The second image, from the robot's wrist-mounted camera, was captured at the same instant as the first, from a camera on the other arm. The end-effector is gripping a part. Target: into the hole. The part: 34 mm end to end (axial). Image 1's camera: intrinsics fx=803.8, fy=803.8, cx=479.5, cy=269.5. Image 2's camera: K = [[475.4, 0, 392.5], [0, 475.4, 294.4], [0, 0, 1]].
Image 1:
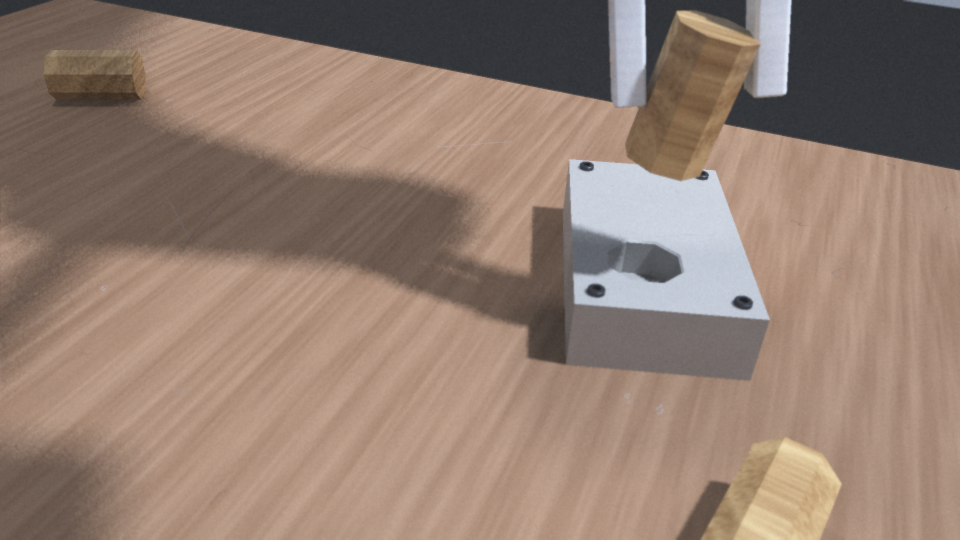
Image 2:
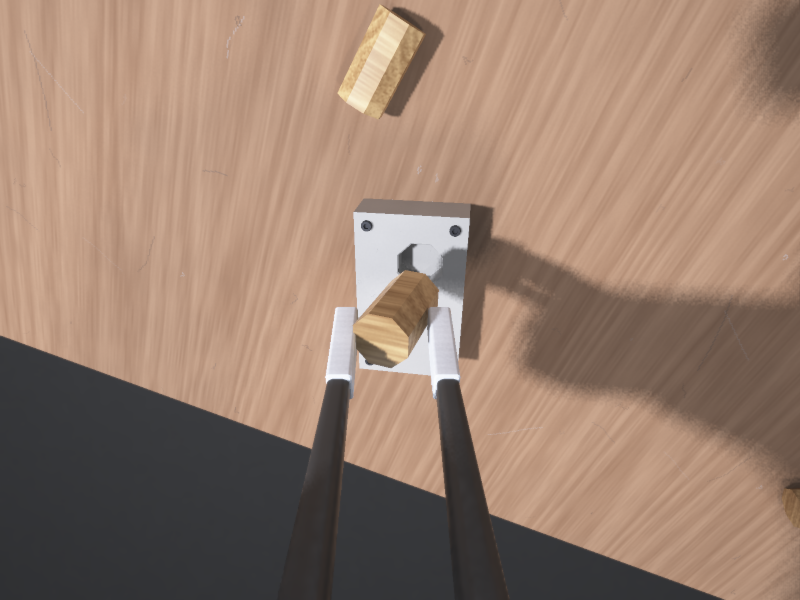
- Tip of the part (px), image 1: [661, 159]
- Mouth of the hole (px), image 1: [644, 260]
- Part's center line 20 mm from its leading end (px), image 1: [693, 84]
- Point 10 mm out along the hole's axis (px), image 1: [650, 228]
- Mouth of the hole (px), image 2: [420, 265]
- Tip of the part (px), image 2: [414, 294]
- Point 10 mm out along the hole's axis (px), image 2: [417, 275]
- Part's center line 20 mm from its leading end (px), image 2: [395, 320]
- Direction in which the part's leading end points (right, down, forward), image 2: [0.35, -0.43, 0.83]
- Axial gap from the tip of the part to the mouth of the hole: 31.1 mm
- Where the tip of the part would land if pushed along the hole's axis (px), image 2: [422, 260]
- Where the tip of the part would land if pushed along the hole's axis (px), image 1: [641, 265]
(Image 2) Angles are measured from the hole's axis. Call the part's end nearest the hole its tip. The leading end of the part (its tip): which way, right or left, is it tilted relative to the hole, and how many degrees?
Right, 11°
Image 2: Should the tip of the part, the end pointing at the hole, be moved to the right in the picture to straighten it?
No
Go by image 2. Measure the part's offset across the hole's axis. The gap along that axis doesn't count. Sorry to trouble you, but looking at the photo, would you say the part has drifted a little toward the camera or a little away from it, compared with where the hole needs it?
toward
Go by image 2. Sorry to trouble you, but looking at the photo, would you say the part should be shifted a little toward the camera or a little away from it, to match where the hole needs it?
away
